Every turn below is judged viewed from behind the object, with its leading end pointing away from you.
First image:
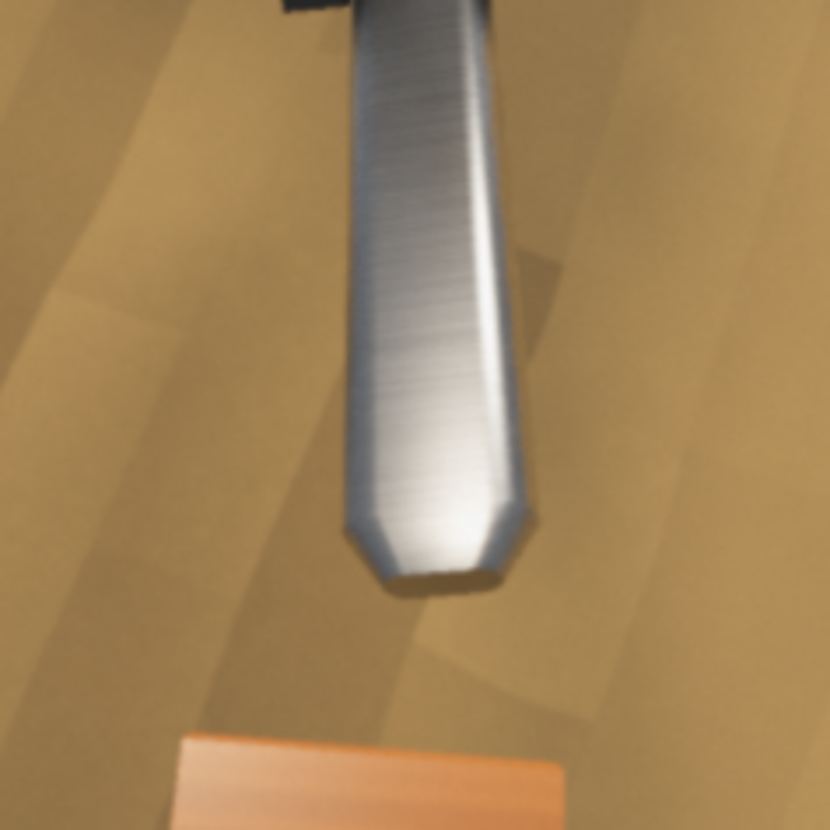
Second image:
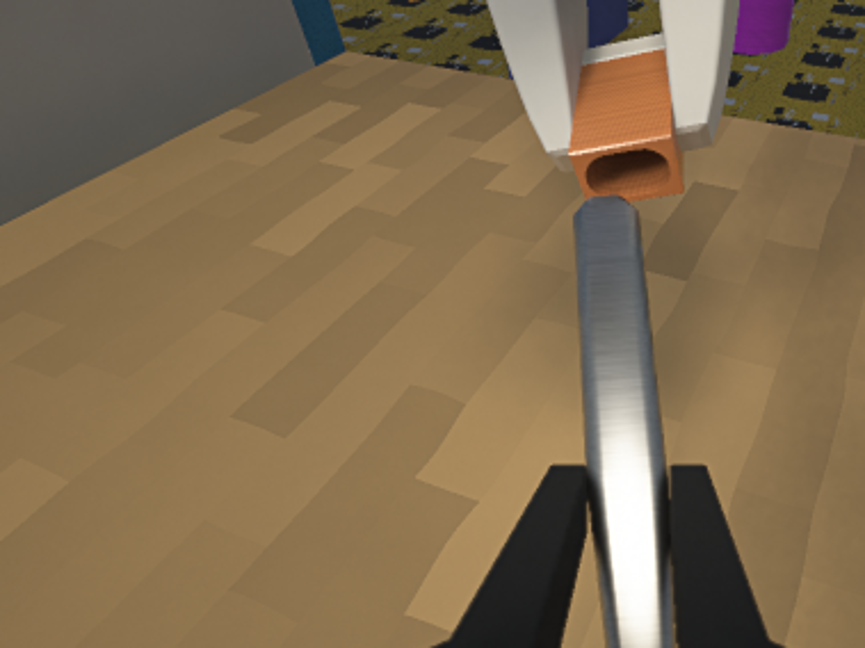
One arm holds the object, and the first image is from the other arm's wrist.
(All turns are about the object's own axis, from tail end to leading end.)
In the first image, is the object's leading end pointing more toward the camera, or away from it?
toward
